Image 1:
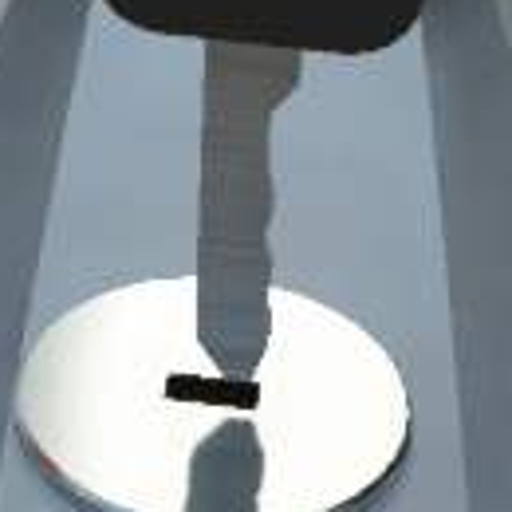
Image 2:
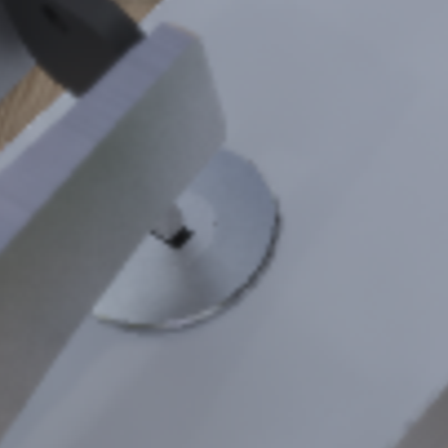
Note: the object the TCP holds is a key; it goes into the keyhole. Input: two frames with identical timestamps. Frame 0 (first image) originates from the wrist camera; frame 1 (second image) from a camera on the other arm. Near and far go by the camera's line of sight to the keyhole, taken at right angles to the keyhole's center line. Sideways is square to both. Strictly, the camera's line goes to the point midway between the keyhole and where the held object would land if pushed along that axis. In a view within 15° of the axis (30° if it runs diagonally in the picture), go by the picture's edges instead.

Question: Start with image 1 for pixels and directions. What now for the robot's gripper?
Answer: Shift the key 0.19 cm left and 0.07 cm away from the camera. Then slide it straight in.

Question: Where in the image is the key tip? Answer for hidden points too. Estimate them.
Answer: x=240, y=368

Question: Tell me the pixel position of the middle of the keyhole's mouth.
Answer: x=212, y=391

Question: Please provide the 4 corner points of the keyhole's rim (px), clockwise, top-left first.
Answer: x=167, y=371, x=262, y=383, x=257, y=412, x=161, y=399

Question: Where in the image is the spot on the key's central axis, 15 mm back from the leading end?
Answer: x=248, y=179

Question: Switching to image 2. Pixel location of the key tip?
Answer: x=170, y=229

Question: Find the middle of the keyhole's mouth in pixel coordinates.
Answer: x=167, y=230

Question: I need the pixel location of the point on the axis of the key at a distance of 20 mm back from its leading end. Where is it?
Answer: x=126, y=134

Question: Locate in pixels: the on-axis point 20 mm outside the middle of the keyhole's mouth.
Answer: x=124, y=137

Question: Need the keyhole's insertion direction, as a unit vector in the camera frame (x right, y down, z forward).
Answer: [0.07, 0.61, 0.79]

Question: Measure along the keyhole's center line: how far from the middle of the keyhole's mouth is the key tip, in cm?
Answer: 0.26 cm

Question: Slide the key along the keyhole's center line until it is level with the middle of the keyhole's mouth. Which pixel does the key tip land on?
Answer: x=175, y=240

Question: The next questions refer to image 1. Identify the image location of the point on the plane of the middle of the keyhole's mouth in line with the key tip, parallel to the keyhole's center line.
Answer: x=238, y=400
